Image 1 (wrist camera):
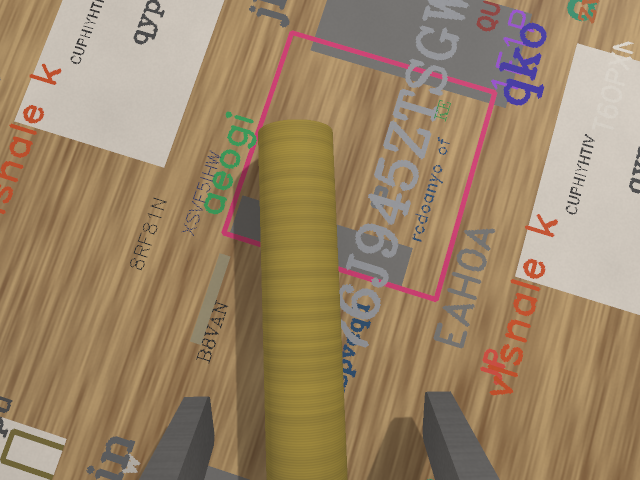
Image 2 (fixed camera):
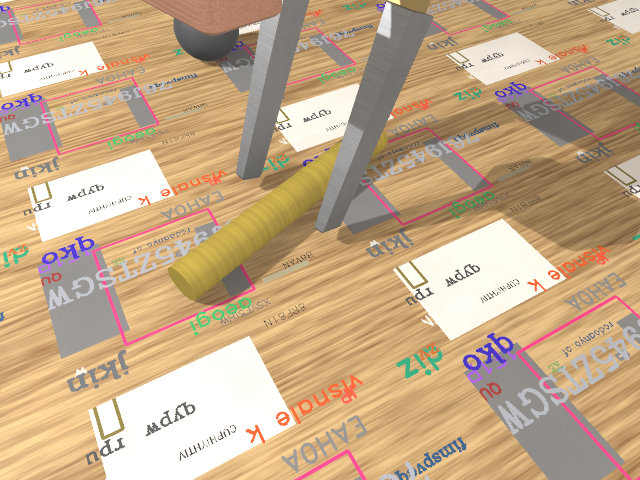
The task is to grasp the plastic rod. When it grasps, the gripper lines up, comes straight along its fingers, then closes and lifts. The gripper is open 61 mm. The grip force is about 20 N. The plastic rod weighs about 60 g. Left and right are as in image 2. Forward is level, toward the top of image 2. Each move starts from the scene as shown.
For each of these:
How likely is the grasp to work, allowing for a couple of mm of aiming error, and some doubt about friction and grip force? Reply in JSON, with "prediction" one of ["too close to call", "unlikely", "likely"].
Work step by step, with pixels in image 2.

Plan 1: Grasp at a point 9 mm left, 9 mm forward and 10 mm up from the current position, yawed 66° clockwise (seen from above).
Open fingertips: (250, 213) and (288, 149)
Their height above the table: 19 mm
Way in: a finger hits the plastic rod at (264, 214).
Answer: {"prediction": "unlikely"}

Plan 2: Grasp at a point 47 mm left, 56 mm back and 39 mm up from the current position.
Open fingertips: (144, 195) and (222, 258)
Their height above the table: 48 mm
Way in: clear.
Between the pads: nothing. They close 24 mm short of it.
Answer: {"prediction": "unlikely"}

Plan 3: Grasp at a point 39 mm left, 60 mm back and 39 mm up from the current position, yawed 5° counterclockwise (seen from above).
Open fingertips: (153, 204) and (243, 261)
Their height above the table: 48 mm
Way in: clear.
Between the pads: nothing. They close 24 mm short of it.
Answer: {"prediction": "unlikely"}

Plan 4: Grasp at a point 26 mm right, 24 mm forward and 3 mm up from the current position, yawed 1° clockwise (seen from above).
Open fingertips: (294, 150) and (365, 194)
Their height above the table: 11 mm
Way in: clear.
The fingers overlap it by 16 mm from their tips.
Width at the pads: 22 mm
Once gripped, the pads press on it head-on.
Weight: about 60 g
Center of mass: (290, 200)
The pads can hold that.
Answer: {"prediction": "likely"}

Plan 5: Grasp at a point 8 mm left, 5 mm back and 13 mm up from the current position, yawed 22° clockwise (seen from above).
Open fingertips: (252, 160) and (291, 225)
Their height above the table: 22 mm
Way in: clear.
The fingers overlap it by 5 mm from their tips.
They meet a corner or a slope.
That's too steep for friction to hold.
Answer: {"prediction": "unlikely"}
